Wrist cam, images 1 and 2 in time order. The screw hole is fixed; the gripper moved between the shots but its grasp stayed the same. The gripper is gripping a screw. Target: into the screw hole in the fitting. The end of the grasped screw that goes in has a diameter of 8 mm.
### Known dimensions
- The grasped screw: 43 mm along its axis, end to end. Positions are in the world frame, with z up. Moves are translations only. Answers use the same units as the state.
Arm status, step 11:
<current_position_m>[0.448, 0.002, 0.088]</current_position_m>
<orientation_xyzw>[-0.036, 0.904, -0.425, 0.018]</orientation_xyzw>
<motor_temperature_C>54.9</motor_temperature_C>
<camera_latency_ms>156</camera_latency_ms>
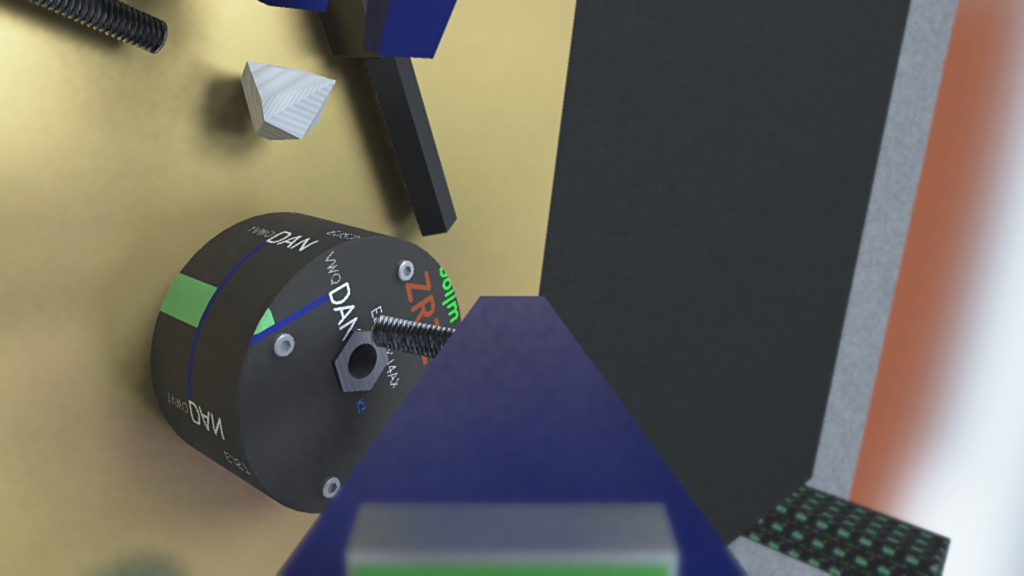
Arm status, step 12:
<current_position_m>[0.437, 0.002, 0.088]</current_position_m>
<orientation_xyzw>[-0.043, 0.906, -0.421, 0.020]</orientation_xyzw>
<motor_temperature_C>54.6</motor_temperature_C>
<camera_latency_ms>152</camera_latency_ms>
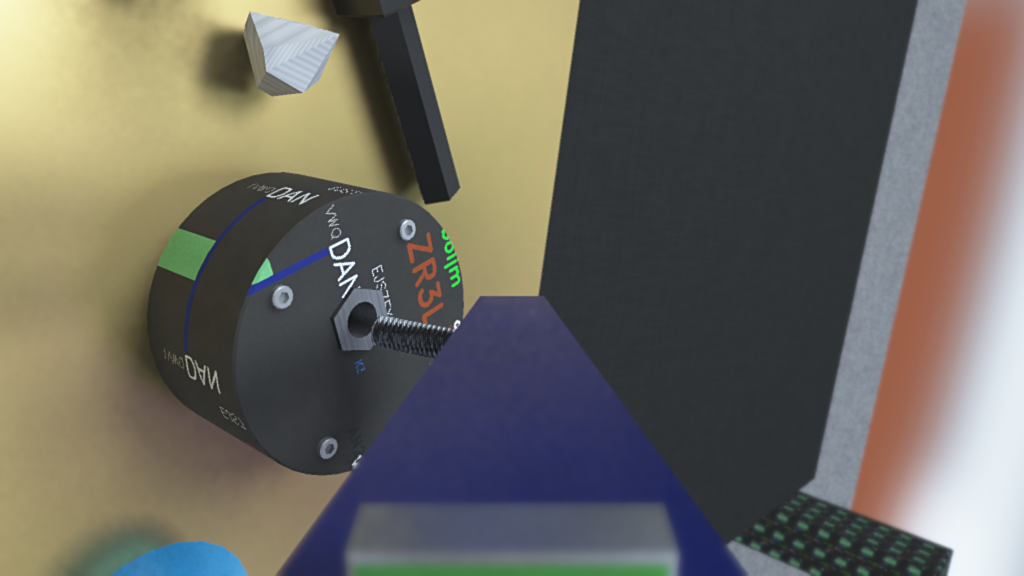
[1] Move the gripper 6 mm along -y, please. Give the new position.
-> [0.437, -0.004, 0.088]

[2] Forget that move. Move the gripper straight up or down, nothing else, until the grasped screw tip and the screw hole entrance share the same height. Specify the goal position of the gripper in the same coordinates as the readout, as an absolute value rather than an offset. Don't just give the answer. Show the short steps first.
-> Now at [0.437, 0.002, 0.088]
Move by [0.000, 0.000, -0.009]
x: 0.437 + 0.000 = 0.437
y: 0.002 + 0.000 = 0.002
z: 0.088 - 0.009 = 0.079
Answer: [0.437, 0.002, 0.079]

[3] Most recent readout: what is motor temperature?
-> 54.6 C
